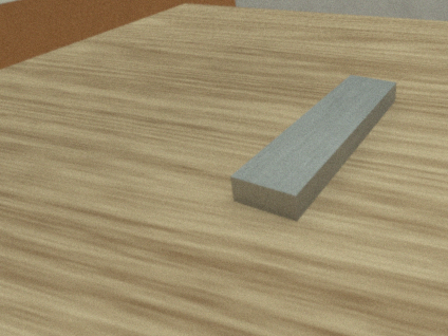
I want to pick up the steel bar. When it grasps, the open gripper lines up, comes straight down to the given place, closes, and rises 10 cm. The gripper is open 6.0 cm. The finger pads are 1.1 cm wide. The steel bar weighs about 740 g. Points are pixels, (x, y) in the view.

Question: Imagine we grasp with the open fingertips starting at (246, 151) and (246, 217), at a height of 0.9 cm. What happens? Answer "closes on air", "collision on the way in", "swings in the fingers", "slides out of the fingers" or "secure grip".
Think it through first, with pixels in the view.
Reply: Way in: clear.
The fingers overlap it by 0.6 cm from their tips.
They meet a corner or a slope.
That's too steep for friction to hold.
Answer: slides out of the fingers
